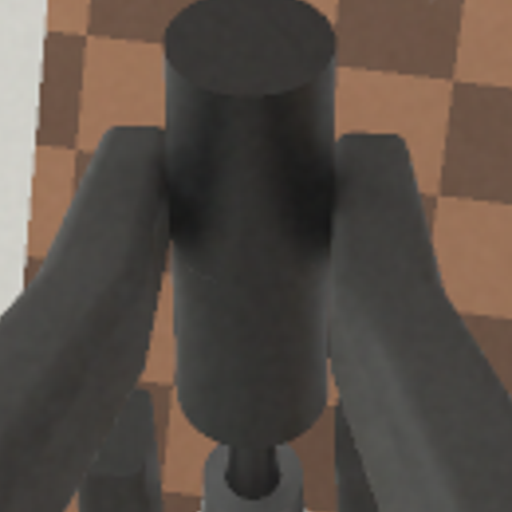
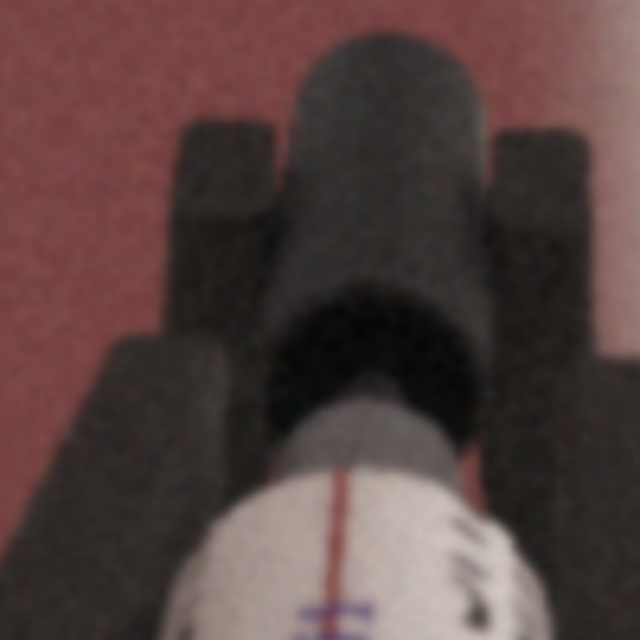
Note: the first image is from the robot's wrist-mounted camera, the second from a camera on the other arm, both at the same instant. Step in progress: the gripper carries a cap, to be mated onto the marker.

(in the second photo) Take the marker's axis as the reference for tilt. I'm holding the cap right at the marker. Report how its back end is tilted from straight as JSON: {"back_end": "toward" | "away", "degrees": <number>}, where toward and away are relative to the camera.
{"back_end": "toward", "degrees": 3}

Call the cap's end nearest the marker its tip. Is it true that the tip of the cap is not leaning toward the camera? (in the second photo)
Yes

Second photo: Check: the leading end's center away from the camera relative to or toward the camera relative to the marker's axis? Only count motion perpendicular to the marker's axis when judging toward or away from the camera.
away

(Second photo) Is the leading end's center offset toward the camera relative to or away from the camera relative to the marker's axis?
away
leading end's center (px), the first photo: x=252, y=388
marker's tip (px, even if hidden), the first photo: x=252, y=407
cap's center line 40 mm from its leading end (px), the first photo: x=250, y=67
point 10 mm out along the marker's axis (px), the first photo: x=251, y=340
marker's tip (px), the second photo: x=372, y=401
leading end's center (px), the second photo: x=371, y=393
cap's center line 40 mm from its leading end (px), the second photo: x=387, y=137
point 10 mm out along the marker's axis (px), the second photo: x=376, y=330
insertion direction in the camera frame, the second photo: [-0.01, 0.22, -0.97]
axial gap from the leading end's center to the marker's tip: 6 mm
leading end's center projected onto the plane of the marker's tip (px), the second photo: x=368, y=437
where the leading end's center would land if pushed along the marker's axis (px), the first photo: x=253, y=427
